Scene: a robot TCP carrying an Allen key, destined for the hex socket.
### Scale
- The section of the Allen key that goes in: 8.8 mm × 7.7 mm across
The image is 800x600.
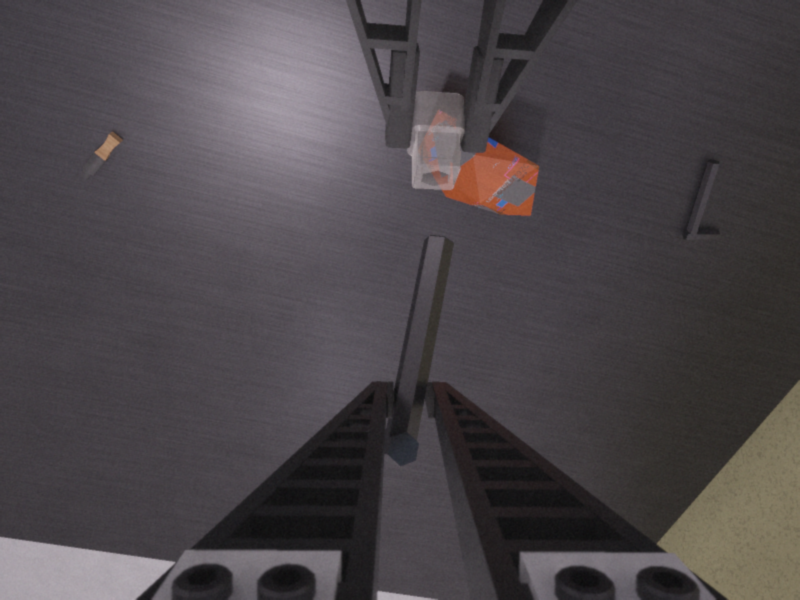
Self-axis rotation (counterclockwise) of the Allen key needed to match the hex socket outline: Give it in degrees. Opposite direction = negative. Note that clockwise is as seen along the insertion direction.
12
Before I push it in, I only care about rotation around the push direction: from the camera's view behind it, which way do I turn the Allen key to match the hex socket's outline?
Counterclockwise
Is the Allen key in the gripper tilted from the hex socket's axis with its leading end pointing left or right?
right
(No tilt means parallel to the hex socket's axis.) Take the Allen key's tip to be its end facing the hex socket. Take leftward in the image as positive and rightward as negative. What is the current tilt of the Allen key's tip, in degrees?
-11°
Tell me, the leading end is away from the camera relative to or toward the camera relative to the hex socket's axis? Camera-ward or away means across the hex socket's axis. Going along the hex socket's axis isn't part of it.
toward
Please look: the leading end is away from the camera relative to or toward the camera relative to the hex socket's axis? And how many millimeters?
4.3 mm toward
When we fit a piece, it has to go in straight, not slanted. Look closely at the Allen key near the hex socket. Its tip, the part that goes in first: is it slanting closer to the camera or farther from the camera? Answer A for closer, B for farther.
A
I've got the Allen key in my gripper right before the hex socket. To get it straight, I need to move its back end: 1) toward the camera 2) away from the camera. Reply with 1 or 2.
1
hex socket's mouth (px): (435, 178)
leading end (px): (439, 239)
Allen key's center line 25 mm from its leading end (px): (423, 323)
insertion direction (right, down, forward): [0.01, -0.95, 0.30]
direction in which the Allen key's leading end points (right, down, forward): [0.20, -0.95, 0.23]
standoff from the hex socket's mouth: 22.2 mm
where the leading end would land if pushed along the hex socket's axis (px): (438, 171)
